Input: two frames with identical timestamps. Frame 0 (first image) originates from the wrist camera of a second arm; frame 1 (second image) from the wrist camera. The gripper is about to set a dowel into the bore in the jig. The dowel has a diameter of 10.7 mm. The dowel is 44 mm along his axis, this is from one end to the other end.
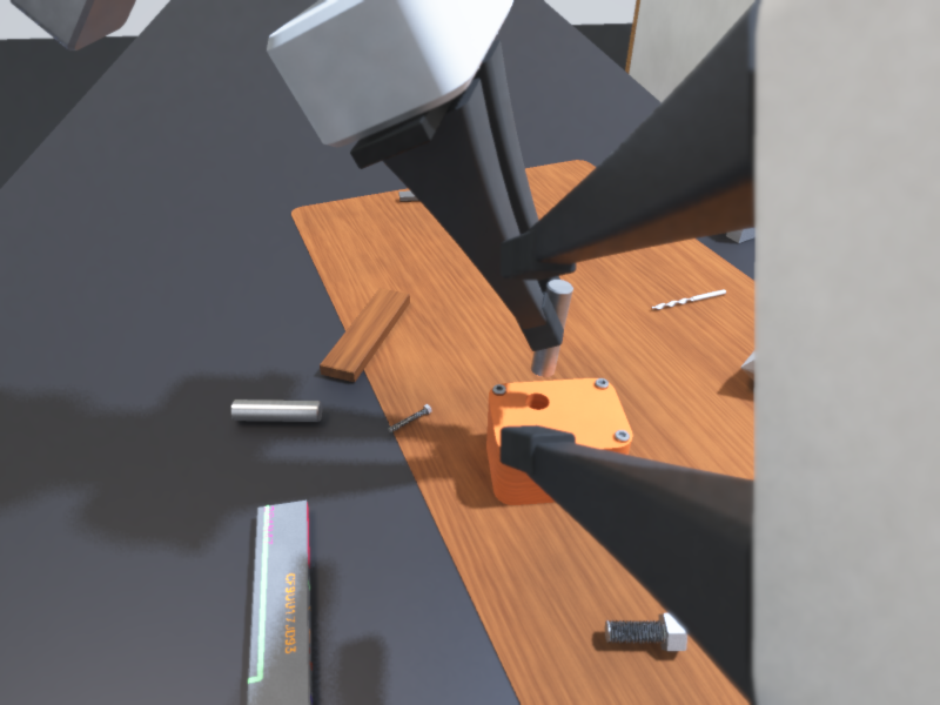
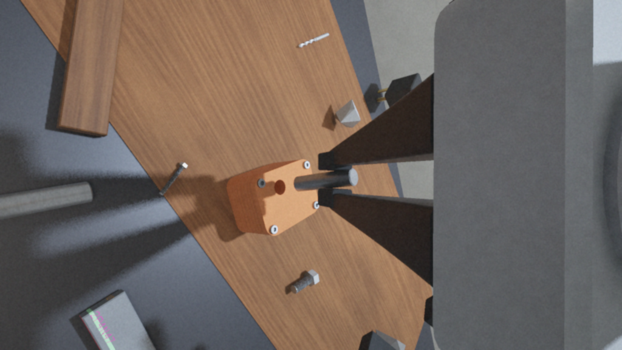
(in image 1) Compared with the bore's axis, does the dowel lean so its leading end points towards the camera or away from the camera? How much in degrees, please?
3° towards

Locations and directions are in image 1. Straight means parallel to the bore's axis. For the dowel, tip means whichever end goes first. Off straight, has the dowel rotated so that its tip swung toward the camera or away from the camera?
Toward the camera
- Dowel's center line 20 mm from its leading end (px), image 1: x=550, y=333
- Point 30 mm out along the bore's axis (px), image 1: x=542, y=350
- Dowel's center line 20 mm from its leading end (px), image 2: x=321, y=181
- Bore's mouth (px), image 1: x=537, y=401
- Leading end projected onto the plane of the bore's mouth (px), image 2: x=280, y=184
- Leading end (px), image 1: x=542, y=370
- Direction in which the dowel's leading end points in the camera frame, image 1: [-0.10, 0.80, 0.59]

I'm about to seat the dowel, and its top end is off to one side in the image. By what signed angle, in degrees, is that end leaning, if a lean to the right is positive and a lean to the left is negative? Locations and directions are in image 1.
5°

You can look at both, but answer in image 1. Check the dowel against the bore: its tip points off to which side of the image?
Left
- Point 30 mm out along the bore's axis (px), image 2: x=311, y=185
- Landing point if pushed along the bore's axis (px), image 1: x=539, y=399
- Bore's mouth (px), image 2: x=280, y=187
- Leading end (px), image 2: x=297, y=184

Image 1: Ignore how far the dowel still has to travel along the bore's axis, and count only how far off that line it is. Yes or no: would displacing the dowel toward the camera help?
Yes
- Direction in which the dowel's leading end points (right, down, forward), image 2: [-0.79, 0.11, 0.61]
